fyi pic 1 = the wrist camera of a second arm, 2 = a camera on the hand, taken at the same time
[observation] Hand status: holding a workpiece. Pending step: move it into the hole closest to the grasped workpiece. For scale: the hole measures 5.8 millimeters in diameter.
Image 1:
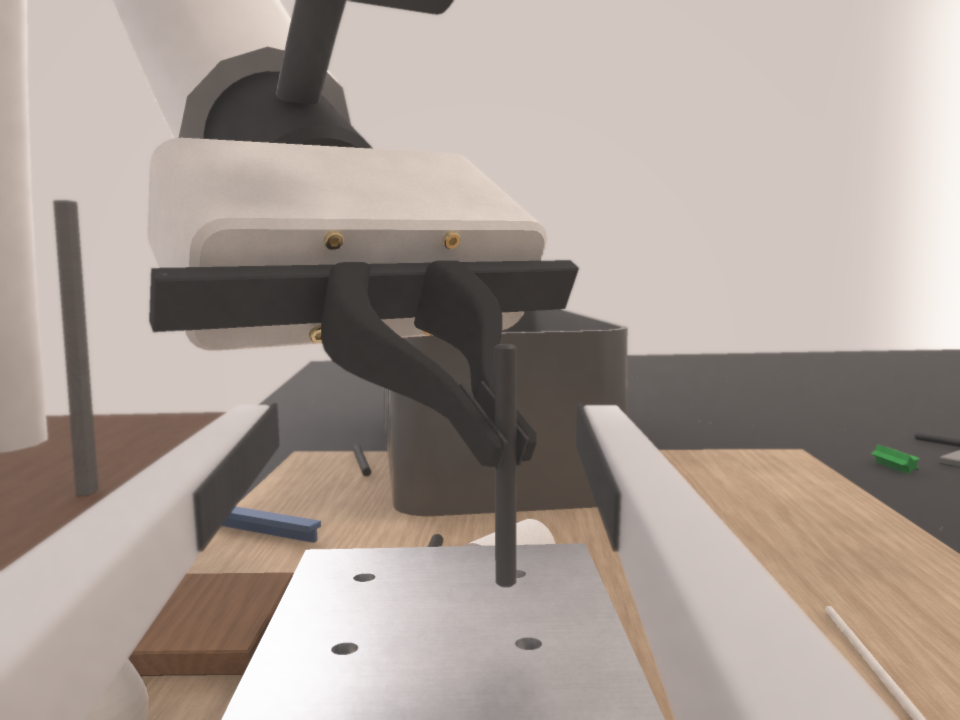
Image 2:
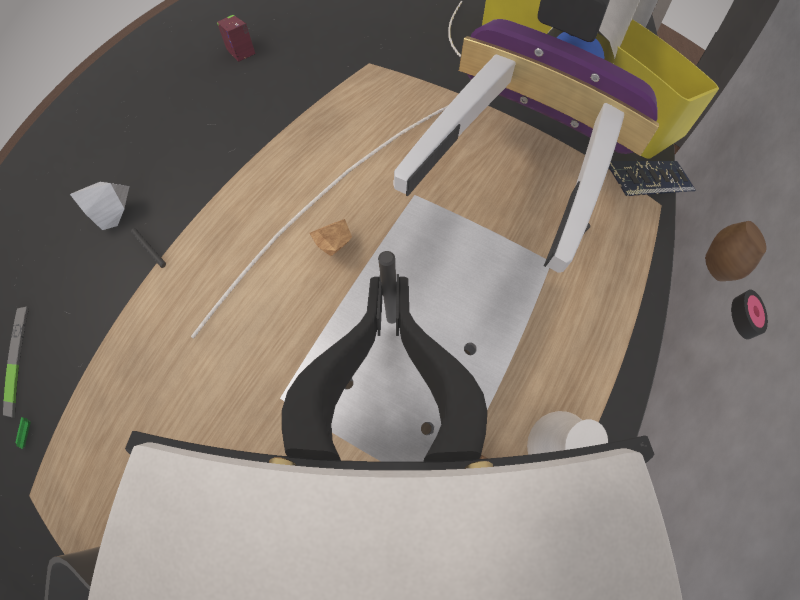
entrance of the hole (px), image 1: (528,643)
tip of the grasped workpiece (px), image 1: (505,584)
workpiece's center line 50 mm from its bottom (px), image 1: (505,359)
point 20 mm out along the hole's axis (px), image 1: (528,553)
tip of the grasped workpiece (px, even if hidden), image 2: (392,318)
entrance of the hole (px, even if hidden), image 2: (392,307)
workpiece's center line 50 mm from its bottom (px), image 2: (387,262)
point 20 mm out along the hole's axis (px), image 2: (391,290)
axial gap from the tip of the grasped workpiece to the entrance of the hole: 10.2 mm
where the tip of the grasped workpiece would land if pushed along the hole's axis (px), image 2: (392,326)
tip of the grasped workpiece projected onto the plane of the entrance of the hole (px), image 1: (506,628)
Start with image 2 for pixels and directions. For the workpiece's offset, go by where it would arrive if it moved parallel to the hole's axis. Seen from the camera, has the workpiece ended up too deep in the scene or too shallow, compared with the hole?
Too shallow
